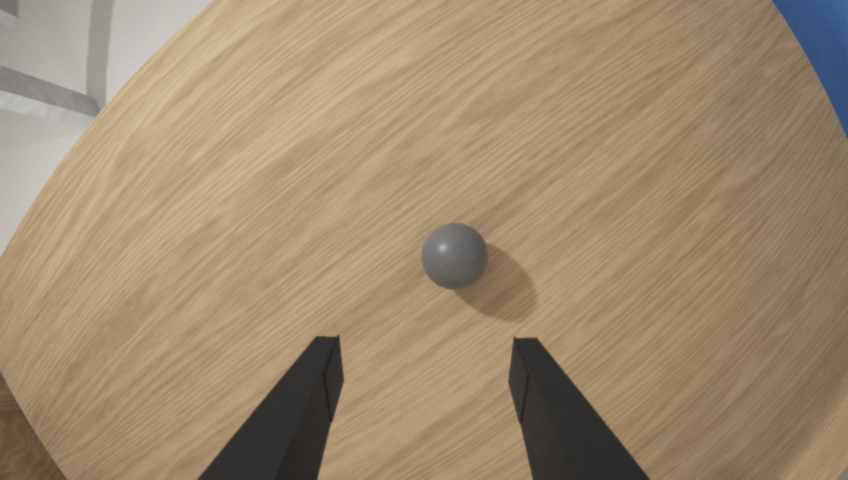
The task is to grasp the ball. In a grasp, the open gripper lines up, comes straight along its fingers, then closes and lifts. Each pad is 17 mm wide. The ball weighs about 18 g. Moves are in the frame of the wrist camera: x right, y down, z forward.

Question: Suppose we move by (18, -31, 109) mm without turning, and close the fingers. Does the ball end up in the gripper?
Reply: Yes

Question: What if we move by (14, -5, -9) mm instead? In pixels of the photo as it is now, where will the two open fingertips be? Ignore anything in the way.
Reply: (383, 352) and (564, 349)

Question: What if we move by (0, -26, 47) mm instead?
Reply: (362, 264) and (489, 265)

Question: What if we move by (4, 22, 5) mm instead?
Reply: (358, 418) and (515, 418)

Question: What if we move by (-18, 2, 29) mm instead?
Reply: (310, 340) and (446, 344)
